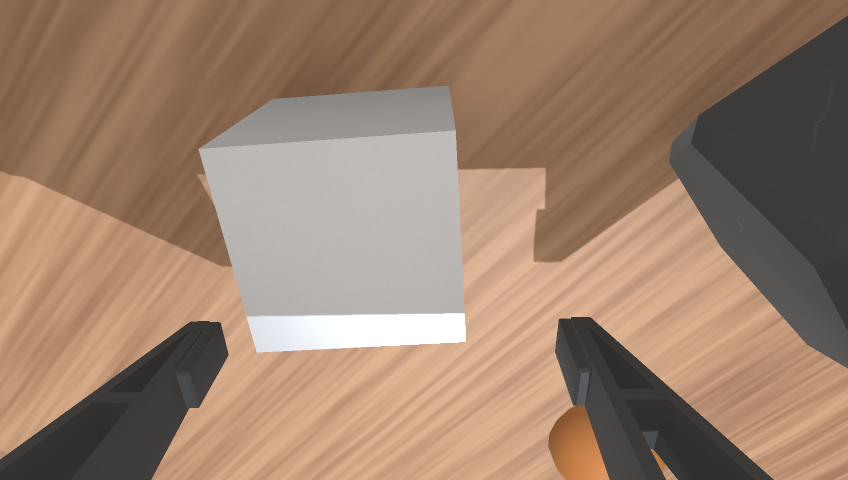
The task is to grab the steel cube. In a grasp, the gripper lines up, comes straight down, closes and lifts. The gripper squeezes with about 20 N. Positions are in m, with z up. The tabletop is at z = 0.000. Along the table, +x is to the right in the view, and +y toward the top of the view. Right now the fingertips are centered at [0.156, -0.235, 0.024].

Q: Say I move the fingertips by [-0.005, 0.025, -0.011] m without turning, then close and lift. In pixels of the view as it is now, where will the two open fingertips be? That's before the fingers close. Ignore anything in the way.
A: [196, 204] and [532, 199]

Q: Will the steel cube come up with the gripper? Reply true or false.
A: true

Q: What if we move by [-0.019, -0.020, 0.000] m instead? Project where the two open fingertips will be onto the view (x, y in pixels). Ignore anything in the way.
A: [159, 409] and [460, 408]

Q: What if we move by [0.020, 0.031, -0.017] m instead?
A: [325, 170] and [653, 164]

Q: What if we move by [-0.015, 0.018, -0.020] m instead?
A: [178, 219] and [477, 214]

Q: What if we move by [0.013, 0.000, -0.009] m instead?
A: [299, 313] and [607, 309]
